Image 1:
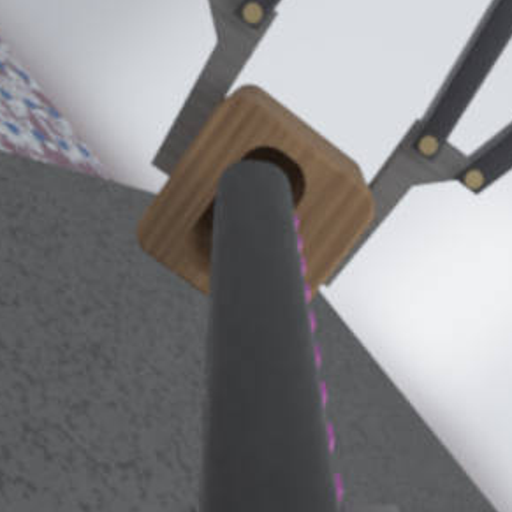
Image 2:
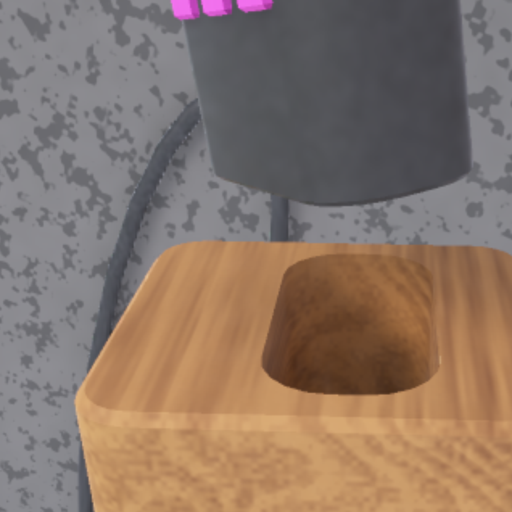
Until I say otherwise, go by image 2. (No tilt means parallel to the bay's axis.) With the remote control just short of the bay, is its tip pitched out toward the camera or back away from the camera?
Out toward the camera
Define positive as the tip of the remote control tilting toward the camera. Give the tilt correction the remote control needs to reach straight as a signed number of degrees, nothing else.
-5.9
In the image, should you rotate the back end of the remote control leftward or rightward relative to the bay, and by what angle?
Rightward, 8.3°
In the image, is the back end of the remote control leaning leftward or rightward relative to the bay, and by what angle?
Leftward, 8.3°
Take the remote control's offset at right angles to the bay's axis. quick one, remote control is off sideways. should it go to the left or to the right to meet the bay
to the right
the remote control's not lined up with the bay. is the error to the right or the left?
to the left
